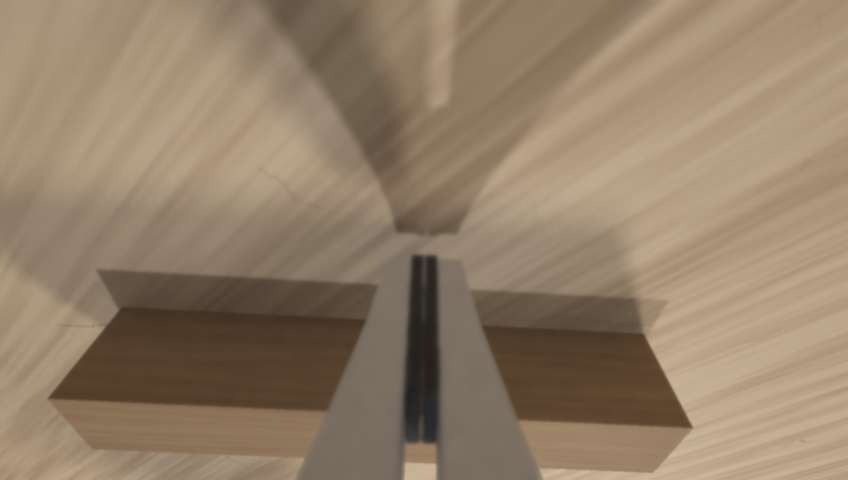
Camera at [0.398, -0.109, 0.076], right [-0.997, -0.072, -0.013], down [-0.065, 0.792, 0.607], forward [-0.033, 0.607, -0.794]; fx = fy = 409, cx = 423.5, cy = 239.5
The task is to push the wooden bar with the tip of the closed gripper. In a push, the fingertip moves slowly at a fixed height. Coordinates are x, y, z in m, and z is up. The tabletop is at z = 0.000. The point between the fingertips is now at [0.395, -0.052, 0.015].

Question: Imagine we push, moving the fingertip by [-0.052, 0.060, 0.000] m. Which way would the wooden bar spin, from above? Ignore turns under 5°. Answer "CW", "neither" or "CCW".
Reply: CW
